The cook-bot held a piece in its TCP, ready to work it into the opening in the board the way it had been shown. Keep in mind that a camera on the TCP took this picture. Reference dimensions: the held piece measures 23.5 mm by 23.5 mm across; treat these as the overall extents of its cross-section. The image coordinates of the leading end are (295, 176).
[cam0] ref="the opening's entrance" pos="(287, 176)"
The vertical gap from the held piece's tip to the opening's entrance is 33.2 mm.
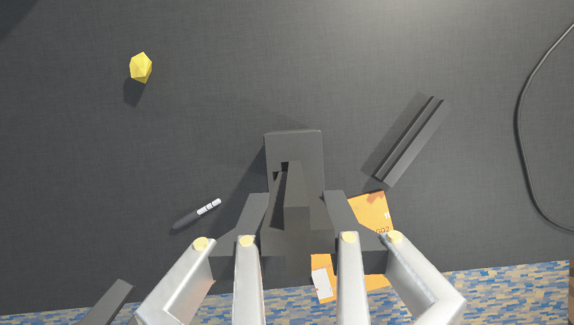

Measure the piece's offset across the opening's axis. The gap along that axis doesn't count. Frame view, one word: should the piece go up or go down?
down
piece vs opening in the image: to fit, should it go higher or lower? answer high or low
low
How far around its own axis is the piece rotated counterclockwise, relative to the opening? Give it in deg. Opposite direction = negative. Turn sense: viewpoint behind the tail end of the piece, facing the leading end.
-2
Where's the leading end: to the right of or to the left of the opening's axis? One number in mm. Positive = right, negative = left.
6.7
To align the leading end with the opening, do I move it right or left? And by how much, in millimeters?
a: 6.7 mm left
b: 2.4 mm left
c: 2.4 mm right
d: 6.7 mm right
a
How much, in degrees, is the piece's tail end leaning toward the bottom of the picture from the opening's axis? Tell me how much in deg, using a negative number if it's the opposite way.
0
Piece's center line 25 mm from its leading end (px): (295, 184)
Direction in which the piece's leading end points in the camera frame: [0.00, -0.12, 0.99]
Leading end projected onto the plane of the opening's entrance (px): (295, 169)
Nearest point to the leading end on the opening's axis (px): (286, 185)
